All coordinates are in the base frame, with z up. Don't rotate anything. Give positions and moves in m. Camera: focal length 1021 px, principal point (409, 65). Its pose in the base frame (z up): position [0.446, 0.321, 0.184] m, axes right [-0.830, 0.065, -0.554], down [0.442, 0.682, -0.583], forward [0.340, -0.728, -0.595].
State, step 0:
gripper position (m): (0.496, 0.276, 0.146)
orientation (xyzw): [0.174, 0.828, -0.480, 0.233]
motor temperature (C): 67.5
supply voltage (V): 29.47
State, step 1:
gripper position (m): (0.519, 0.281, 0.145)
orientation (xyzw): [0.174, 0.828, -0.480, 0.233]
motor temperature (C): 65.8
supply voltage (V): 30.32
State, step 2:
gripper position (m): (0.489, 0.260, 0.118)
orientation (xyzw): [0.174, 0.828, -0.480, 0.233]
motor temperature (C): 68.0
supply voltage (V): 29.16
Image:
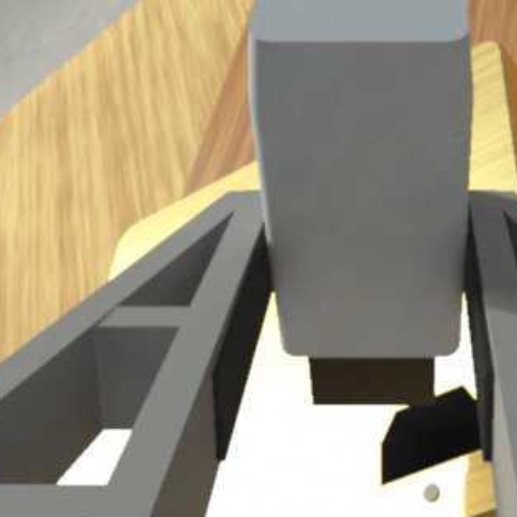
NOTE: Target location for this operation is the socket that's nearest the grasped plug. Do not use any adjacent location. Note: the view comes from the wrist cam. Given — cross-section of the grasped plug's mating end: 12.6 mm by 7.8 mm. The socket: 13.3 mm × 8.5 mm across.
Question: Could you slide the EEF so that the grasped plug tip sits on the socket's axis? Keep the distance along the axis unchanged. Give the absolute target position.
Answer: (0.489, 0.261, 0.118)
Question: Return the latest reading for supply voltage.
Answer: 29.16 V
